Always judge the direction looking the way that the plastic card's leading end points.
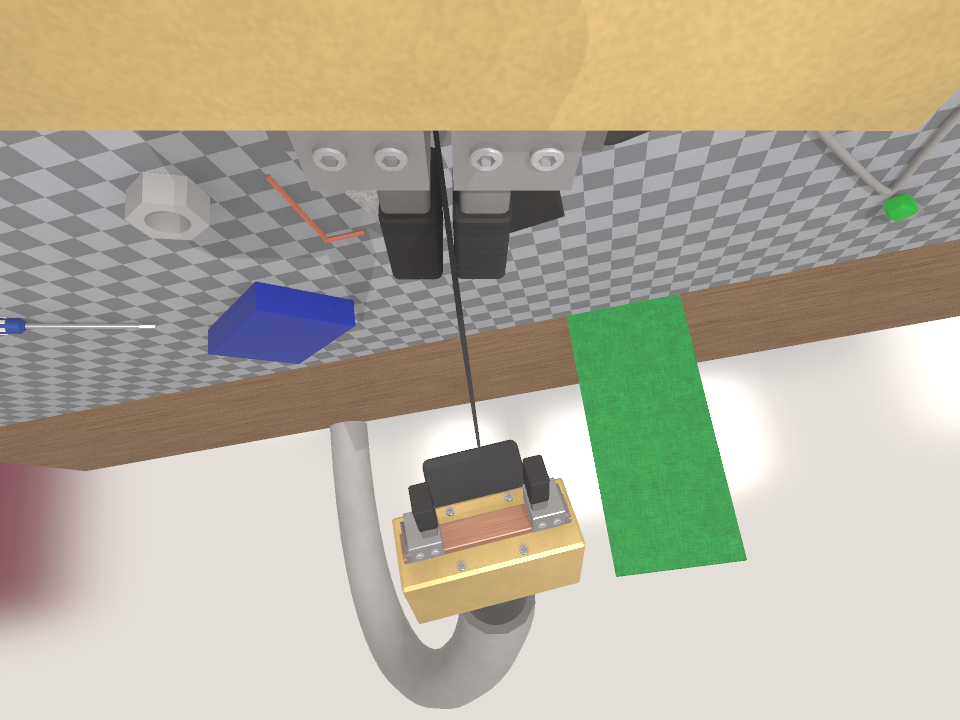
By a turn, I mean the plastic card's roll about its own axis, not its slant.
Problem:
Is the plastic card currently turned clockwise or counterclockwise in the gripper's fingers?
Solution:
counterclockwise
